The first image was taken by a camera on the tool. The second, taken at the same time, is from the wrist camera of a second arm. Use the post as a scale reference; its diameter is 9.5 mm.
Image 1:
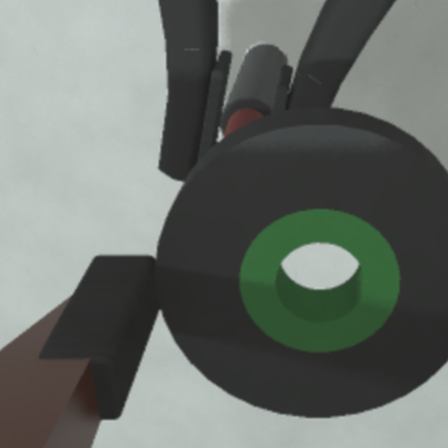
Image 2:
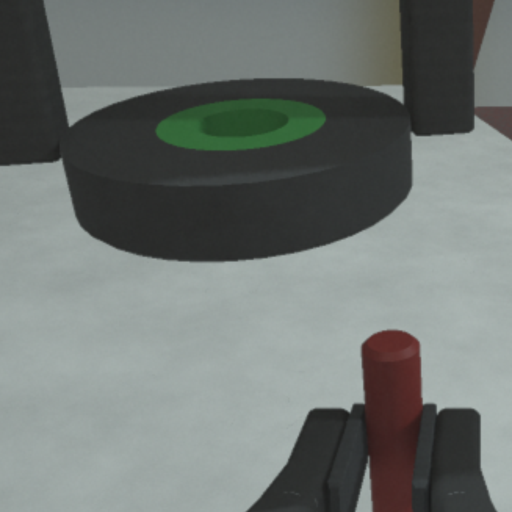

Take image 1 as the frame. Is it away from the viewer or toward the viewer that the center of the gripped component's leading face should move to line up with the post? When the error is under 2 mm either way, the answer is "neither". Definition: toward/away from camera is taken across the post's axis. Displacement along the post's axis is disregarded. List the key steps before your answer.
Image 1: leading end at (320, 253), post at (221, 219)
Image 2: leading end at (251, 190), post at (390, 340)
Let g be the gap along the axis, d the offset away from image 1's camera, and s the offset to the right in image 1
s ≈ 16.1 mm
In image 1 it looks 0.8 mm out along the axis: 0.45 g + 0.88 d - 0.11 s = 0.8
In image 2 it looks 20.7 mm out along the axis: 0.87 g + 0.49 d + 0.03 s = 20.7
Solving: g = 30.3 mm, d = -12.6 mm
Final answer: away

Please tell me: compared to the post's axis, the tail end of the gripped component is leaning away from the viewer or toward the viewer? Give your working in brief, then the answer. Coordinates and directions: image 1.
Leading end at (320, 253)
10 mm back along its center line: (320, 285)
If it were straight, that would be at (319, 290)
The difference has a component of 4.1 px toward the viewer
At about 6.73 px/mm, that's 4.1 / 6.73 = 0.6 mm
Its tail end leans asin(0.6 / 10) = 3° that way, so its leading end points away from the viewer
Final answer: toward

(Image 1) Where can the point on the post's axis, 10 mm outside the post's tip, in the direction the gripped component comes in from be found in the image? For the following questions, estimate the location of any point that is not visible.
(214, 245)

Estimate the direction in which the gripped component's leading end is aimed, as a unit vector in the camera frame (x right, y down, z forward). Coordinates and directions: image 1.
[-0.04, -0.39, 0.92]

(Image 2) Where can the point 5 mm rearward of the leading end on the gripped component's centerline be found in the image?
(246, 154)

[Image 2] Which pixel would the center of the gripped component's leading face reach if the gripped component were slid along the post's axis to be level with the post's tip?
(275, 386)

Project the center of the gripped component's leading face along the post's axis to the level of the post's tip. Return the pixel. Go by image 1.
(321, 171)
